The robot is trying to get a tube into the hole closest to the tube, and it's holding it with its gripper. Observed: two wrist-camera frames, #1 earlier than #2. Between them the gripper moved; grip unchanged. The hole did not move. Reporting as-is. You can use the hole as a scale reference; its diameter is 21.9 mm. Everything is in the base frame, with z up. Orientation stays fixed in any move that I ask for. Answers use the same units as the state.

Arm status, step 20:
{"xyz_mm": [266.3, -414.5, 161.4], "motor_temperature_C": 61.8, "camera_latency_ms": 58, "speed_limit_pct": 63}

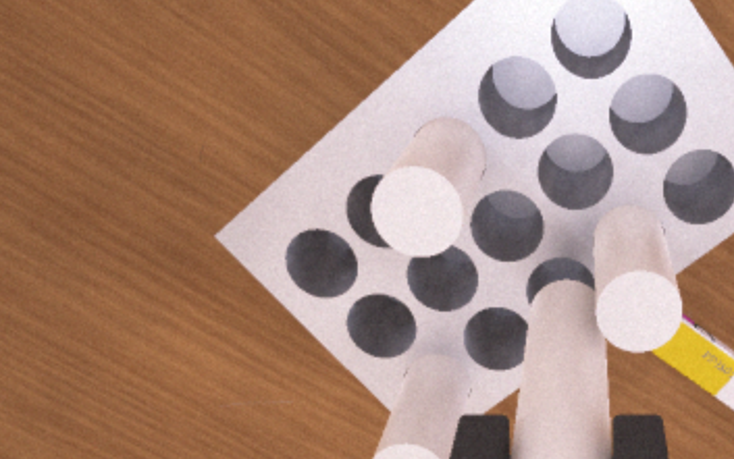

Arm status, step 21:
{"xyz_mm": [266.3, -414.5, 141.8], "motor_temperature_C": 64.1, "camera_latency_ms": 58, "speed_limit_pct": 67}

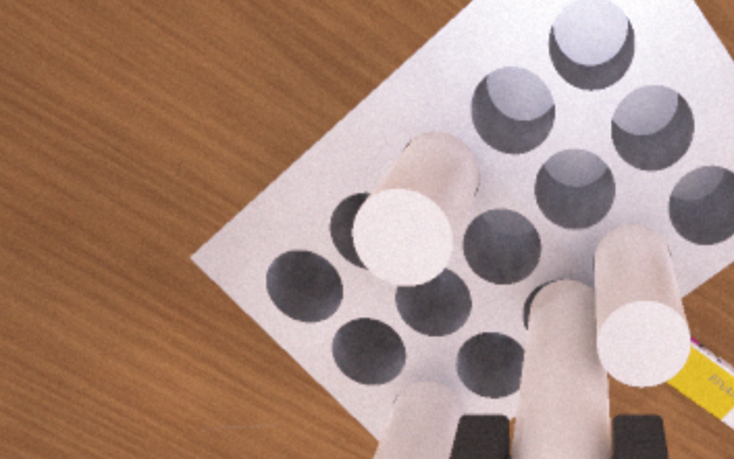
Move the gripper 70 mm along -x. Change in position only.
[-70.0, 0.0, 0.0]
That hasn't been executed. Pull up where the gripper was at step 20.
[266.3, -414.5, 161.4]
